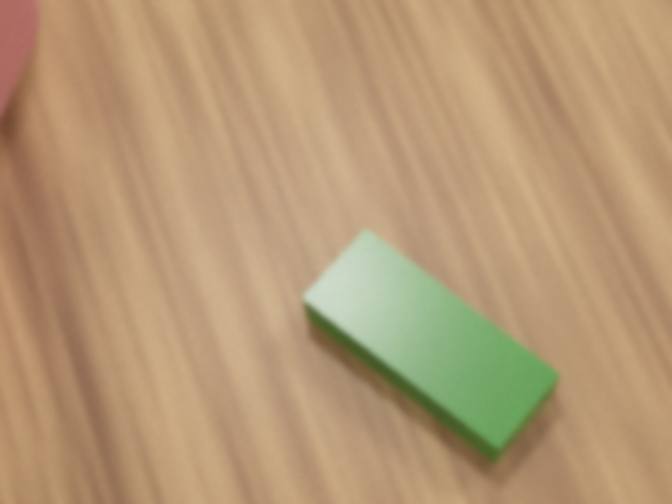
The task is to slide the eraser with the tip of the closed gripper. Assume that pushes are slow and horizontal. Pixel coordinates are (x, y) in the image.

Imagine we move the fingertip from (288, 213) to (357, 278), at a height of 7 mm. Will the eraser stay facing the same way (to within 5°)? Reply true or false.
true
